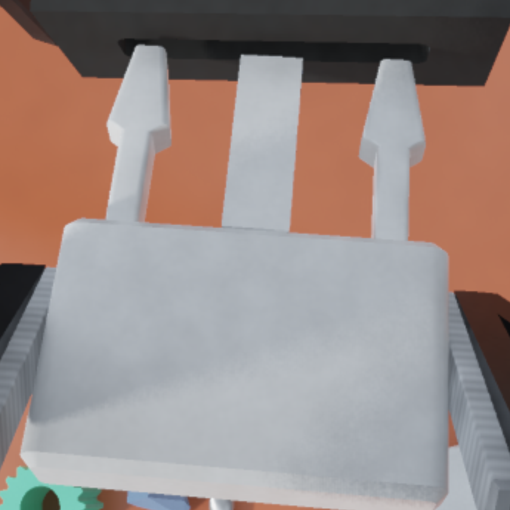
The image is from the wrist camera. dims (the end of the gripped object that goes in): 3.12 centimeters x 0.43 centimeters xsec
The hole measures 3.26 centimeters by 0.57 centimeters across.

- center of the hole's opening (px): [271, 51]
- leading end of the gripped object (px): [272, 66]
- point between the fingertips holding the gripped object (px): [247, 298]
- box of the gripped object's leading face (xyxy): [134, 44, 412, 87]
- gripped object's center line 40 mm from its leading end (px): [235, 440]
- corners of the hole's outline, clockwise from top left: [114, 38], [431, 43], [426, 63], [126, 57]
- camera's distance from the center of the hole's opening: 10.6 cm
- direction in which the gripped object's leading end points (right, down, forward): [0.10, -0.89, 0.44]
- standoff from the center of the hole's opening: 2.5 mm
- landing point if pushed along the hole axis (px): [273, 43]
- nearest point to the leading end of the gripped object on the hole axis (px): [270, 73]

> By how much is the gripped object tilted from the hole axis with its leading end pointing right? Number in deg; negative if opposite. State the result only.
1.7

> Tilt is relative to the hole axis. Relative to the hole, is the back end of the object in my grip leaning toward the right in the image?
No

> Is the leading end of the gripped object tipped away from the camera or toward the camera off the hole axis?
away

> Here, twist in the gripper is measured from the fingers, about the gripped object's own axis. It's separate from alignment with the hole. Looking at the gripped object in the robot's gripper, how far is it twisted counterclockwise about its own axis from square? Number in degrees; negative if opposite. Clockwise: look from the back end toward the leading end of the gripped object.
2.2

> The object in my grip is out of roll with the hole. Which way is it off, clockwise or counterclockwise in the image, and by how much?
Clockwise, by 3.5°.

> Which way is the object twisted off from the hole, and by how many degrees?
Clockwise, 3.5°

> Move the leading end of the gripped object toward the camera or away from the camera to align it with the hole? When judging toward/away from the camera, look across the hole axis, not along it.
away

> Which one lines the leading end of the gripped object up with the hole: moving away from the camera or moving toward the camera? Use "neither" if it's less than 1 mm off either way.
away
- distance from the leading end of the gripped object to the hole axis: 2.3 mm
